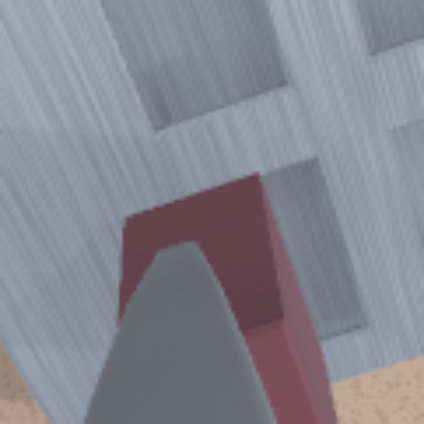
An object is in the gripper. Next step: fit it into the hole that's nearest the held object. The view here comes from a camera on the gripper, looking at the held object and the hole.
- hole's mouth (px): (279, 270)
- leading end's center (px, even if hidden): (227, 285)
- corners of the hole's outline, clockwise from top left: (183, 205), (313, 161), (368, 329), (250, 366)
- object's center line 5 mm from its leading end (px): (229, 300)
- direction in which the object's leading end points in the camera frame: [-0.07, -0.56, 0.82]
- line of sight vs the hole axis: 31.2°
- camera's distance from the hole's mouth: 20.1 cm
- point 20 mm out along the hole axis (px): (292, 332)
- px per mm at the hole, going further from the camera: 4.8
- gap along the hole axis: 11 mm
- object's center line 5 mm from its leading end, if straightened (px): (229, 301)
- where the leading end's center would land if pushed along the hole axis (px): (223, 253)
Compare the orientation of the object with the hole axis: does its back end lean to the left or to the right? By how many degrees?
left, 0.5°
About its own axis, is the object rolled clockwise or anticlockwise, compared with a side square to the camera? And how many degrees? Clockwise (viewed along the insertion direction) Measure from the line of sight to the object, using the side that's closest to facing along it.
anticlockwise, 14.2°
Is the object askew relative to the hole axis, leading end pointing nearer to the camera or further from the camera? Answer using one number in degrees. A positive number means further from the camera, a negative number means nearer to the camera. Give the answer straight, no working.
+2.8
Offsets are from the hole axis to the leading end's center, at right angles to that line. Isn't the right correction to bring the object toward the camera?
No
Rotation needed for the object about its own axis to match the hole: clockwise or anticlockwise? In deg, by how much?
0.0°
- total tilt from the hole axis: 2.8°
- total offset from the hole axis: 11 mm
